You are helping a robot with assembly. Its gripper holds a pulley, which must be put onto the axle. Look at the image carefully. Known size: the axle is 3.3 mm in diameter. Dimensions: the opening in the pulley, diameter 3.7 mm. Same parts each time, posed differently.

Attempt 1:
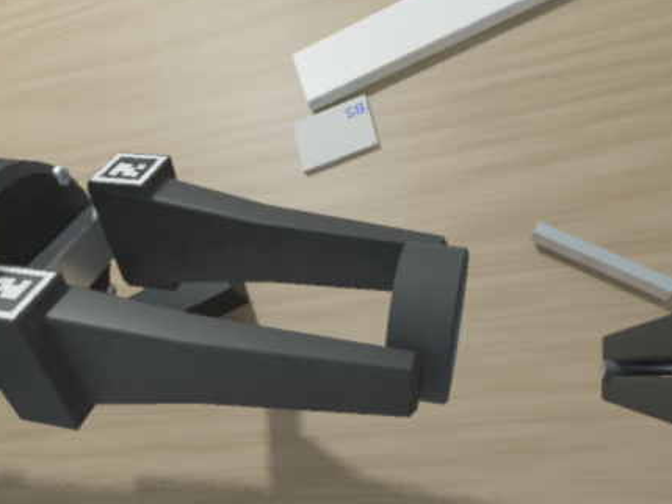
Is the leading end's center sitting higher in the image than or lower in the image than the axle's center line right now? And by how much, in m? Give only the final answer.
higher, 0.0096 m
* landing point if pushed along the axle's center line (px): [598, 325]

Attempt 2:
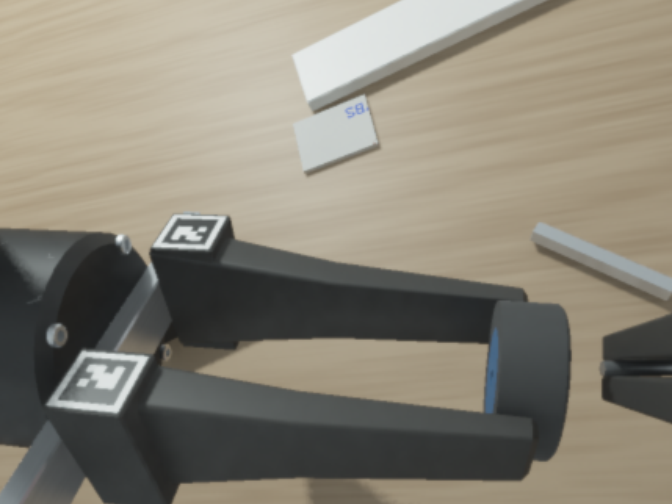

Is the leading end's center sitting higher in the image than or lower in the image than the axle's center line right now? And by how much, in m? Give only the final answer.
lower, 0.0031 m
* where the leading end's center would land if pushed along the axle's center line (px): [596, 382]

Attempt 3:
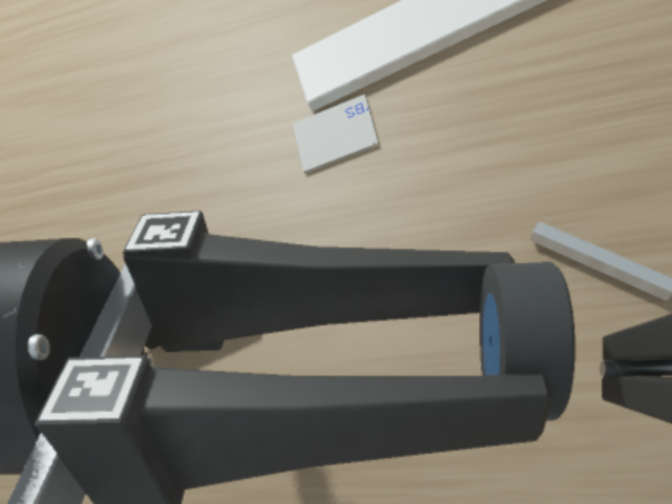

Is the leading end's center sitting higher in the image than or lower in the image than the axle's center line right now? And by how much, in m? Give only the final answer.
higher, 0.0062 m
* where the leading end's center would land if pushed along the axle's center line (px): [596, 340]

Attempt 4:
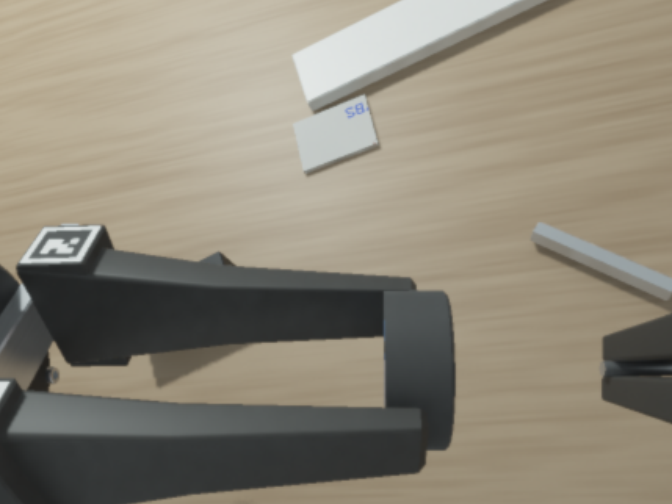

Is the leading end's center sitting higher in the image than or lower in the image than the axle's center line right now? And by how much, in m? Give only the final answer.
0.0000 m
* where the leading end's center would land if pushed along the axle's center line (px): [602, 368]
